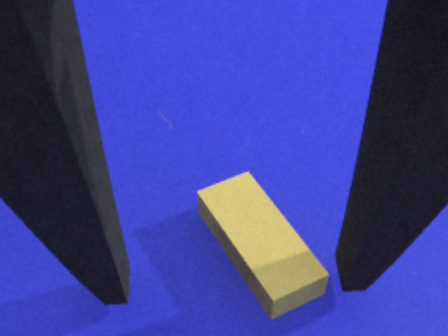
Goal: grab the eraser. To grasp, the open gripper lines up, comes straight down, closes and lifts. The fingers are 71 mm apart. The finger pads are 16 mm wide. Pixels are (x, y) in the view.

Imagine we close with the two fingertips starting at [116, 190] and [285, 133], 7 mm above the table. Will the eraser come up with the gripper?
No.
